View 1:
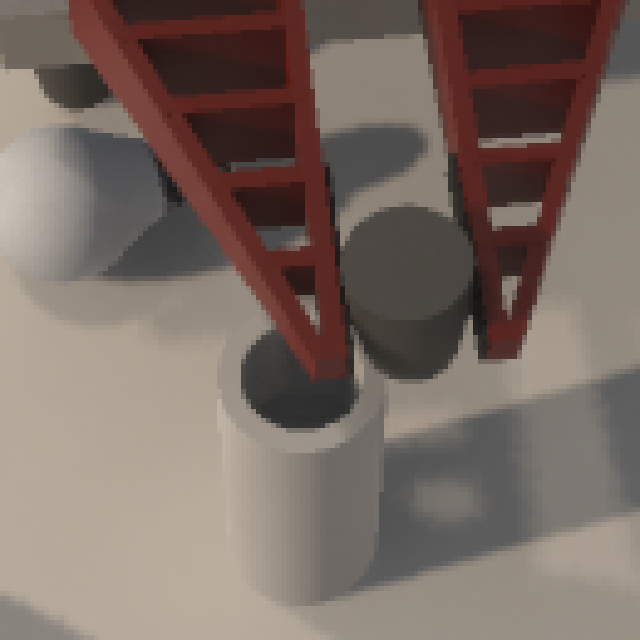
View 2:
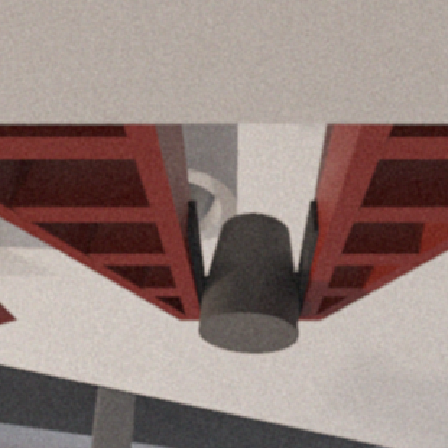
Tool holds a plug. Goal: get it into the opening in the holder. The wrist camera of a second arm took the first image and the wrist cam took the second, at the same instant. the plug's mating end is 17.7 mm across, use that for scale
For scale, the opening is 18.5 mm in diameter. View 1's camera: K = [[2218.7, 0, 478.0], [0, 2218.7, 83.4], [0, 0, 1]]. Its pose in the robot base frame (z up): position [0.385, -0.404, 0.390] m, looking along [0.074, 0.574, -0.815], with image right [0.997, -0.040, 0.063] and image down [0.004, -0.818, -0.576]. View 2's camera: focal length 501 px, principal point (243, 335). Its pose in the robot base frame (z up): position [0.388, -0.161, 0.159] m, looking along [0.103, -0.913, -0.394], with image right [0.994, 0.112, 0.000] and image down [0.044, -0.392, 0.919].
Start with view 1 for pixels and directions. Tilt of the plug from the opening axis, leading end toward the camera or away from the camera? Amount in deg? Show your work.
If it were straight, the plug would be seen about 29° from end-on
It's seen about 29° from end-on
Its rear end leans 29 - 29 = 0°
So: 0°

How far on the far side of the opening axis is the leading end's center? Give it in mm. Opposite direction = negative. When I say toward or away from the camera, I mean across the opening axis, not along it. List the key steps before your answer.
View 1: leading end at (411, 339), opening at (302, 375)
View 2: leading end at (255, 234), opening at (177, 209)
Let g be the gap along the axis, d the offset away from view 1's camera, and s the offset to the right in view 1
s ≈ 16.0 mm
In view 1 it looks 5.1 mm out along the axis: 0.46 g + 0.88 d - 0.05 s = 5.1
In view 2 it looks 3.5 mm out along the axis: 0.8 g - 0.6 d = 3.5
Solving: g = 6.8 mm, d = 3.2 mm
So: 3.2

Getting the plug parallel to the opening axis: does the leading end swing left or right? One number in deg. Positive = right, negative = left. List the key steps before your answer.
Leading end at (411, 339)
20 mm back along its center line: (407, 270)
If it were straight, that would be at (417, 270)
The difference has a component of 9.6 px left
At about 7.1 px/mm, that's 9.6 / 7.1 = 1.4 mm
Its rear end leans asin(1.4 / 20) = 4° that way, so its leading end points right
So: -4
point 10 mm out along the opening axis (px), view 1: (302, 343)
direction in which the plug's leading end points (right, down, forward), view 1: [0.00, 0.57, 0.82]
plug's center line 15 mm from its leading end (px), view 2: (250, 299)
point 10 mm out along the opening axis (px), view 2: (174, 249)
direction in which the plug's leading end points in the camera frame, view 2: [0.07, -0.91, 0.40]
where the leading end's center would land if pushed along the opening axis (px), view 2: (254, 207)
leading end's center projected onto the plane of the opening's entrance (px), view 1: (409, 360)

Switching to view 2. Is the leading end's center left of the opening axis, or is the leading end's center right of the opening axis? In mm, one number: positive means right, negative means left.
16.2

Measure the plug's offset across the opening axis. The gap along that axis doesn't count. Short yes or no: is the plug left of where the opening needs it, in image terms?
No

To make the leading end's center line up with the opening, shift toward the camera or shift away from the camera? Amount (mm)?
1.7 mm away

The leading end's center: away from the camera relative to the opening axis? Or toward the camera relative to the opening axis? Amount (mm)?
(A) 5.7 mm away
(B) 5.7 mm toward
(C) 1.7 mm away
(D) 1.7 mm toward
D
